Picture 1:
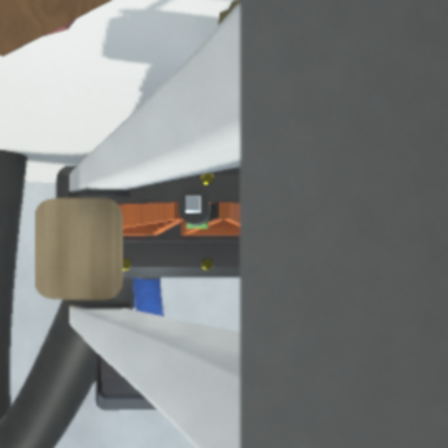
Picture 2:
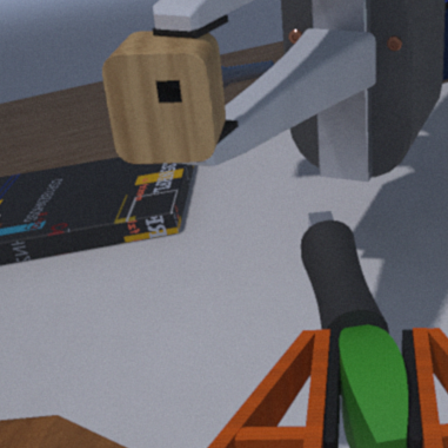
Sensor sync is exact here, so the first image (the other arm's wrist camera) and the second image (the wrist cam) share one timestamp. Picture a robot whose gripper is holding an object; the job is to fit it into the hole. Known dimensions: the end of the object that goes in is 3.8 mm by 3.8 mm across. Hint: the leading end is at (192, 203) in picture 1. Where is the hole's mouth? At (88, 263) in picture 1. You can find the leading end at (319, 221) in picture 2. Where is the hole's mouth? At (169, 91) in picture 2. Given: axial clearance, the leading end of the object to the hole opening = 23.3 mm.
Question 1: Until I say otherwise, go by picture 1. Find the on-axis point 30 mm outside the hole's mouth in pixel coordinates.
(90, 261)
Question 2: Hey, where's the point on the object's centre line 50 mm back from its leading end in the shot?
(197, 211)
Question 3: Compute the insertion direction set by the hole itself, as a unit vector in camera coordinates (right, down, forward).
[-0.06, 0.00, -1.00]
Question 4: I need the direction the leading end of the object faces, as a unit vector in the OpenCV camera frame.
[-0.22, 0.01, -0.98]
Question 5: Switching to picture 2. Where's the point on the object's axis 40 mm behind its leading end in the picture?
(369, 383)
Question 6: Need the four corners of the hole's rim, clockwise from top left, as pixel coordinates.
(155, 80), (179, 80), (182, 102), (158, 103)
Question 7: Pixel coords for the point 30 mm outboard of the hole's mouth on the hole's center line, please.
(129, 158)
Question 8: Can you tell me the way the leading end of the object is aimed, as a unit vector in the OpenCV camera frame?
[-0.21, -0.42, 0.88]
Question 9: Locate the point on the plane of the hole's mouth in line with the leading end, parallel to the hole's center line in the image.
(320, 163)
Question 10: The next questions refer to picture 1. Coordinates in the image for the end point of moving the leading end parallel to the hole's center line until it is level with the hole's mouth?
(205, 198)
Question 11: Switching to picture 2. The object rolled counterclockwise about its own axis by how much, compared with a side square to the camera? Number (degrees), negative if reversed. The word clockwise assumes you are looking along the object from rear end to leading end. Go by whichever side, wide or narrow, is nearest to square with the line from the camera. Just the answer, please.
-12
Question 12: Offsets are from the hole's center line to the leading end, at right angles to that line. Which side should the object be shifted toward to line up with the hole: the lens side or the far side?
the lens side
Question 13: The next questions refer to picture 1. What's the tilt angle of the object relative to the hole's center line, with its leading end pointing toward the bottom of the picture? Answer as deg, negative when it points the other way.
0
